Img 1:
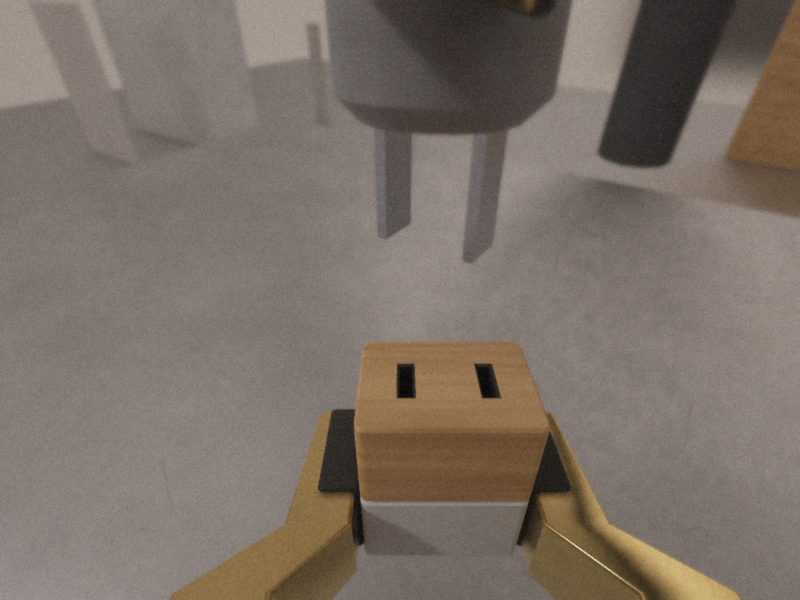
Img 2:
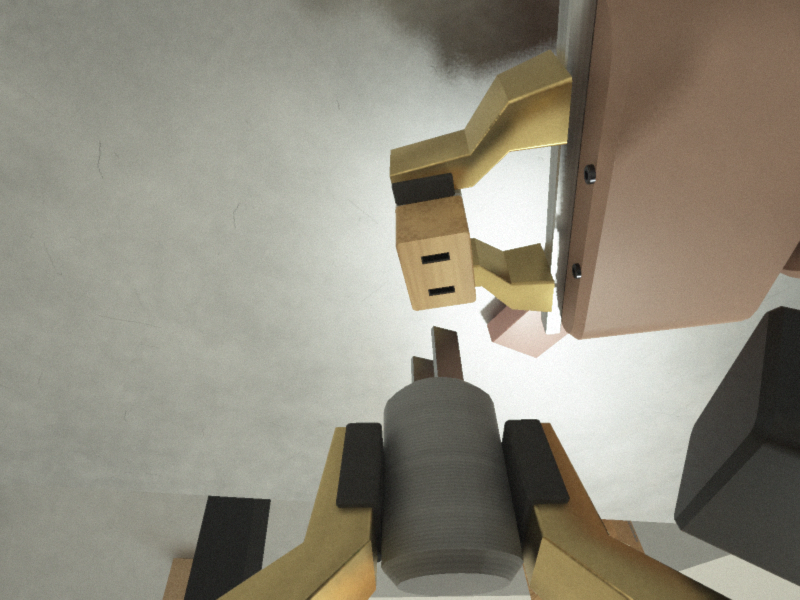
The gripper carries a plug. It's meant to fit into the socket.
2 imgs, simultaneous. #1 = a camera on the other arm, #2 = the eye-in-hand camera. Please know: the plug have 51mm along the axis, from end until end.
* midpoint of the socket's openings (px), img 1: (446, 380)
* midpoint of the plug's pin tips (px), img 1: (434, 242)
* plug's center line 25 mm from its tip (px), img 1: (445, 19)
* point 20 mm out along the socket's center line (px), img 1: (455, 267)
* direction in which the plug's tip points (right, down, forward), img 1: [0.00, 0.84, 0.55]
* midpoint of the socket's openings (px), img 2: (438, 275)
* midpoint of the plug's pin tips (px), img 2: (432, 344)
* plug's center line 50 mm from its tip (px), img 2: (452, 581)
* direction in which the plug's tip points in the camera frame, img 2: [-0.01, -0.72, 0.69]
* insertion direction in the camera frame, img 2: [-0.01, -0.72, 0.69]
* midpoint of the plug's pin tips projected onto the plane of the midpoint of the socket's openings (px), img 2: (428, 283)
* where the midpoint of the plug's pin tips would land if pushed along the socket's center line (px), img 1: (428, 365)
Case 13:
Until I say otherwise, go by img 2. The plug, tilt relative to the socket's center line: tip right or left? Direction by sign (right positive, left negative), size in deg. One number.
0
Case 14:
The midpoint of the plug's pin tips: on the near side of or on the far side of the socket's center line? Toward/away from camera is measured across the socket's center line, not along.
far side
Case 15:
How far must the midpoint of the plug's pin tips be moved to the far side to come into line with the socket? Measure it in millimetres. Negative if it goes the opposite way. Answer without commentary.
-3.0
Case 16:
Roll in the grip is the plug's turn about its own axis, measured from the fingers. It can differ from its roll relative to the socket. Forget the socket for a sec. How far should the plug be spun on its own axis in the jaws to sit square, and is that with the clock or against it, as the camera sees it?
22 degrees against the clock
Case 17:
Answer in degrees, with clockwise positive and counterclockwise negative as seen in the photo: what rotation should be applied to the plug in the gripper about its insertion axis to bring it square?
-22°
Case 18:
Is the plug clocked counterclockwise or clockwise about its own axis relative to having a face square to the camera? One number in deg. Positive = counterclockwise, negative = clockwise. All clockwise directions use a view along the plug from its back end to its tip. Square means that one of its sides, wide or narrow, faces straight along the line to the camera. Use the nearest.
-27
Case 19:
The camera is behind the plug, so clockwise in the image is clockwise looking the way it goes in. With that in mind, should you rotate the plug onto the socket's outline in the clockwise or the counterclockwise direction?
Rotate it in the counterclockwise direction.
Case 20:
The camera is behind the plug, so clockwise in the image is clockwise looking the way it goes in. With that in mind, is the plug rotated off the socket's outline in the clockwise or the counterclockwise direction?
It's rotated off in the clockwise direction.
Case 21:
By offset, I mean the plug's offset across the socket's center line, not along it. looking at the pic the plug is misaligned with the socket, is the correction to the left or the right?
to the right
